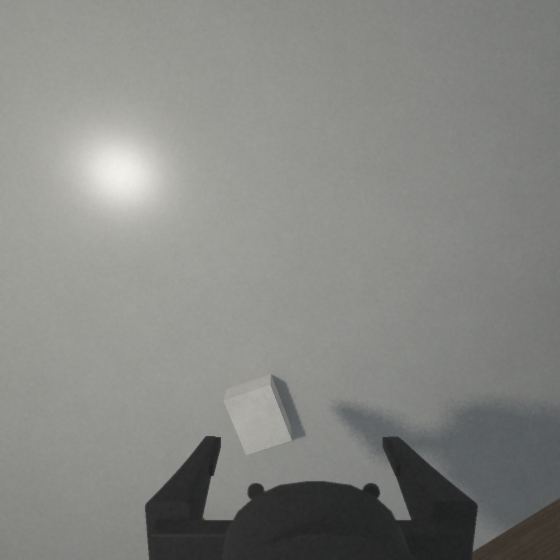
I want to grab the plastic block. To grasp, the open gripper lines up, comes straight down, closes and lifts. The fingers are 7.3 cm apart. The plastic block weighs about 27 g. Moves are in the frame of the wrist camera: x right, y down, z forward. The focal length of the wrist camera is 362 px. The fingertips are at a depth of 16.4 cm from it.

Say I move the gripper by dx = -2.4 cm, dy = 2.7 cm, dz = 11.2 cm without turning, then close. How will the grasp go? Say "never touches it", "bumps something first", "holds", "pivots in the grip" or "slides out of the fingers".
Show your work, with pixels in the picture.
Open fingertips: (213, 410) and (309, 410)
Their height above the table: 0.2 cm
Way in: clear.
The fingers overlap it by 1.6 cm from their tips.
Width at the pads: 3.8 cm
Once gripped, the pads press on it about 20° from head-on.
Weight: about 27 g
Center of mass: (258, 413), 0.2 cm horizontally from the middle of where it's gripped
The pads can hold that.
Answer: holds
